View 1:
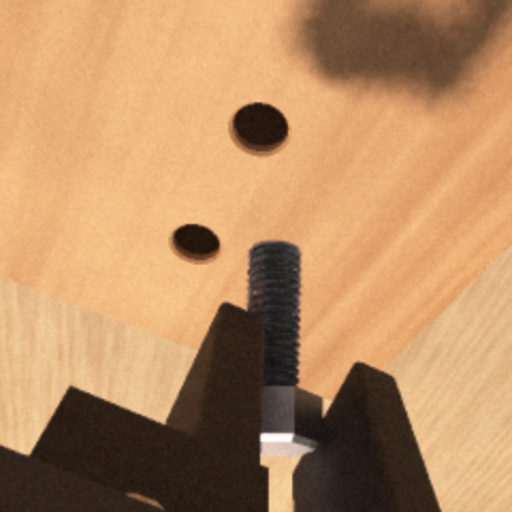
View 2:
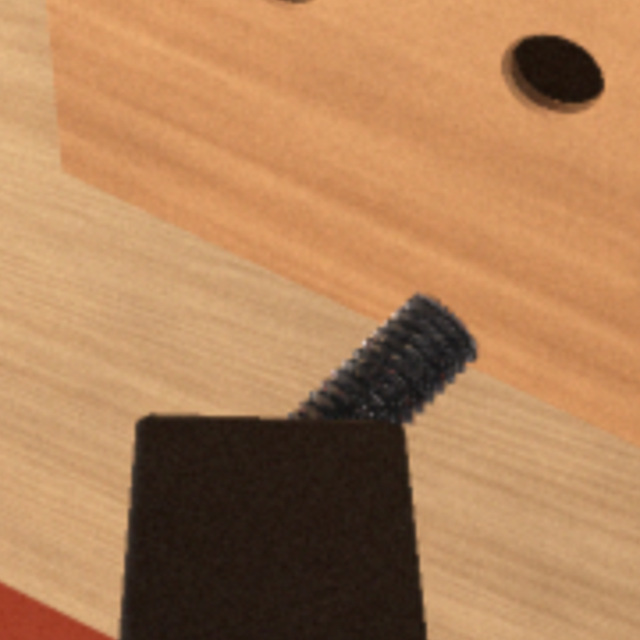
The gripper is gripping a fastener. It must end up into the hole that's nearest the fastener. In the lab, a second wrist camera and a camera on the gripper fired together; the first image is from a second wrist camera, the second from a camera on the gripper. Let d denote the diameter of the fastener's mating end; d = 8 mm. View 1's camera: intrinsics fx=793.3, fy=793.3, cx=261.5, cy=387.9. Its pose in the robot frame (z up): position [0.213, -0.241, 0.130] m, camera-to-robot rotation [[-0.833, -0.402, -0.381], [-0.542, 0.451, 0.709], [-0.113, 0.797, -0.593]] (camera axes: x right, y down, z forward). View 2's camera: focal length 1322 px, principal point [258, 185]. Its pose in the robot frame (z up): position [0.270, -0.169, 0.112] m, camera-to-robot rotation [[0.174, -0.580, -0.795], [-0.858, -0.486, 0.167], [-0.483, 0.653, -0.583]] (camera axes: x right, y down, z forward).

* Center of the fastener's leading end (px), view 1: [275, 250]
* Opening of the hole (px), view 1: [259, 130]
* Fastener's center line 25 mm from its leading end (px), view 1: [270, 418]
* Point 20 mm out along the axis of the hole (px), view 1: [244, 209]
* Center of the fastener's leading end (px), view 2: [447, 324]
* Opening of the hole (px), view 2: [553, 78]
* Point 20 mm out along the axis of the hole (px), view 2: [472, 218]
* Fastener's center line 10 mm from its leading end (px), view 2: [365, 403]
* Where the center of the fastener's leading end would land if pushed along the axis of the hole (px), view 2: [560, 122]
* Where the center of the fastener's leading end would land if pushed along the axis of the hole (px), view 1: [292, 134]
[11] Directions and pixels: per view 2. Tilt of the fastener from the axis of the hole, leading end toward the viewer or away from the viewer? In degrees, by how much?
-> Toward, 16 deg
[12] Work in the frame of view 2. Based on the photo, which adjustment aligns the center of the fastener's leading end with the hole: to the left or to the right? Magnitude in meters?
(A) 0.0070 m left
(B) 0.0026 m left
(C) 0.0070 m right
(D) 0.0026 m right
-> B
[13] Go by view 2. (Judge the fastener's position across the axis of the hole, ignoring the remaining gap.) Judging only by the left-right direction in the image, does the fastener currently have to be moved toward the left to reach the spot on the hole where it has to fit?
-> Yes
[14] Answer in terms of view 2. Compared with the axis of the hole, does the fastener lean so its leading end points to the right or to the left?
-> Right
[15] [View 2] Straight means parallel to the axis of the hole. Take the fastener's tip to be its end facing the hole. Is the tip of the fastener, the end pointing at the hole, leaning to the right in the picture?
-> Yes
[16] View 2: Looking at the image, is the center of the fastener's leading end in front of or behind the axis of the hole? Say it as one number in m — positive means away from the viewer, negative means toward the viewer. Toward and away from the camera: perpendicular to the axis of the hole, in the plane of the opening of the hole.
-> 0.0048
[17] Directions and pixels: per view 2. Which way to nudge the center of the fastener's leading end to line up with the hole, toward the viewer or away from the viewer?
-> Toward
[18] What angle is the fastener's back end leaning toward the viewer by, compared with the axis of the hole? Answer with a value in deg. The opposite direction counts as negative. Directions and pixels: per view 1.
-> -21
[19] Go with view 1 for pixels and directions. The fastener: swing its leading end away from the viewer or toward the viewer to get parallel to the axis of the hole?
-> Away
